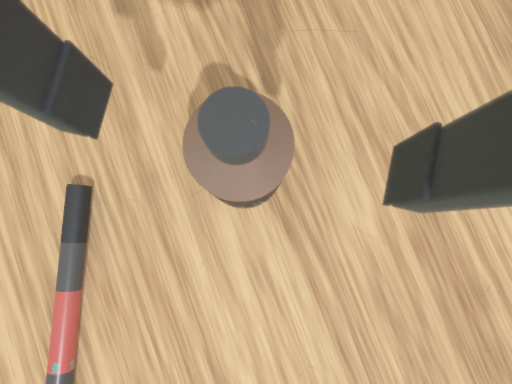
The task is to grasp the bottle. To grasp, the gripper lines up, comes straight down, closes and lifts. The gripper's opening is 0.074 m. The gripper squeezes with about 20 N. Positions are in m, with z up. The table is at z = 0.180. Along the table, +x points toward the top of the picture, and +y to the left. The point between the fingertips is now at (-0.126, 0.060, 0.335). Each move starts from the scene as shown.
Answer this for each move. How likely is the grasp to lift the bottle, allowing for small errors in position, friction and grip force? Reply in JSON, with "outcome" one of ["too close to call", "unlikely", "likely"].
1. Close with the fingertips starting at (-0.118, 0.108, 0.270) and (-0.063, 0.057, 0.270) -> {"outcome": "unlikely"}
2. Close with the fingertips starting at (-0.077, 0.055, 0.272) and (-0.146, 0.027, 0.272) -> {"outcome": "unlikely"}
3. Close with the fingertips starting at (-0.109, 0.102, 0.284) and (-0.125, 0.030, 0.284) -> {"outcome": "likely"}
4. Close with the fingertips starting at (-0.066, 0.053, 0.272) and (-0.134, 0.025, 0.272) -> {"outcome": "unlikely"}
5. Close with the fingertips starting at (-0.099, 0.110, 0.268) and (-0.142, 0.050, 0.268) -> {"outcome": "unlikely"}
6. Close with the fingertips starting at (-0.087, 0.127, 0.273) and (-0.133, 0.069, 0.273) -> {"outcome": "unlikely"}
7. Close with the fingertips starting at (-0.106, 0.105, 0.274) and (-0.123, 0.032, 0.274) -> {"outcome": "likely"}
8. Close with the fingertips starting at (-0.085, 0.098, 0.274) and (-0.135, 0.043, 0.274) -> {"outcome": "likely"}
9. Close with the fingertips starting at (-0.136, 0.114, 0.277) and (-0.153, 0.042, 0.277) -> {"outcome": "unlikely"}
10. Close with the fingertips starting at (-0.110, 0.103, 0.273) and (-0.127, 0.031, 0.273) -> {"outcome": "too close to call"}
